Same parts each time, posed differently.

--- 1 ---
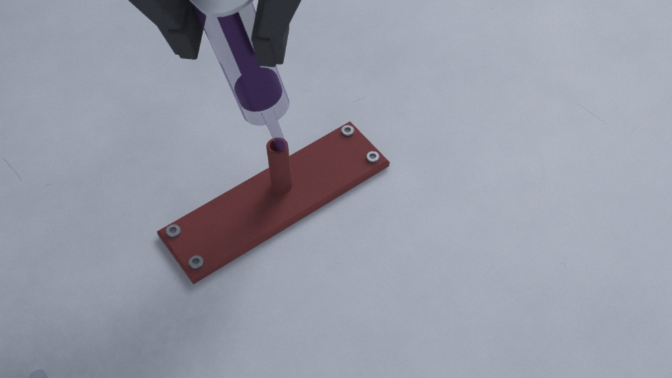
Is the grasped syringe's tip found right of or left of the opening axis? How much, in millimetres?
Right, 2.0 mm
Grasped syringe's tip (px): (282, 146)

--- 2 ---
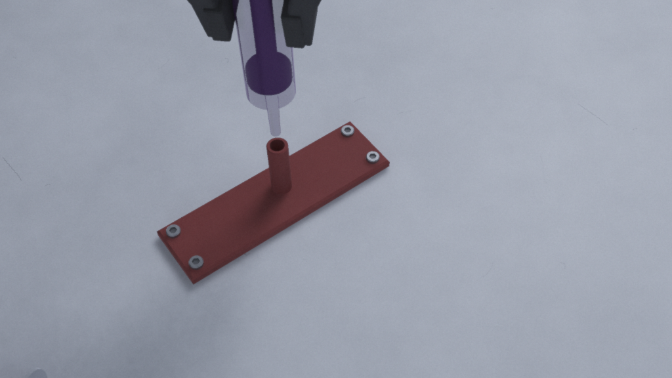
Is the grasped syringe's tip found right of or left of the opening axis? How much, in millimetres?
0.0 mm
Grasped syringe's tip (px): (275, 132)

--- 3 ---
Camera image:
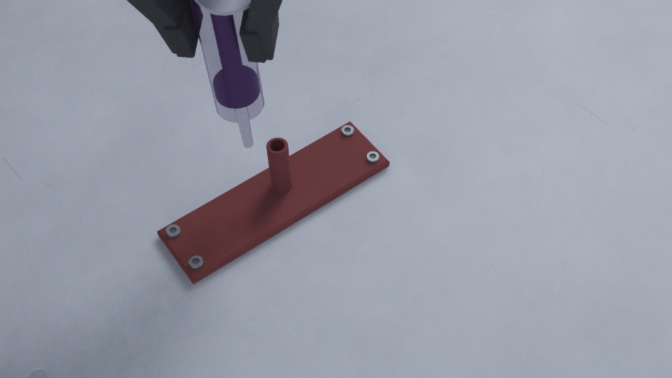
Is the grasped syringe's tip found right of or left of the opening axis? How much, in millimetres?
Left, 11.7 mm
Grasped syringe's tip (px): (248, 144)

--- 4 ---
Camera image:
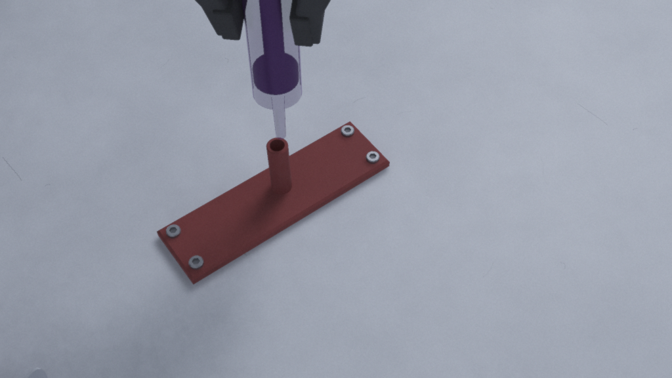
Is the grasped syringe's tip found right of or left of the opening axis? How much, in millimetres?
Right, 2.0 mm
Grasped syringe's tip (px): (280, 135)

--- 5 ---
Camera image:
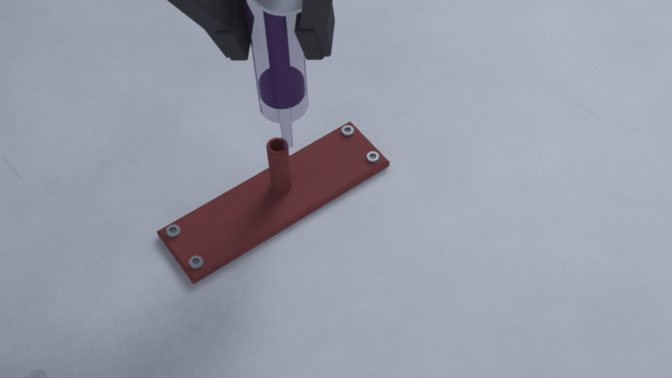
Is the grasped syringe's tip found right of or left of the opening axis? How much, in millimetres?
Right, 4.4 mm
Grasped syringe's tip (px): (287, 144)
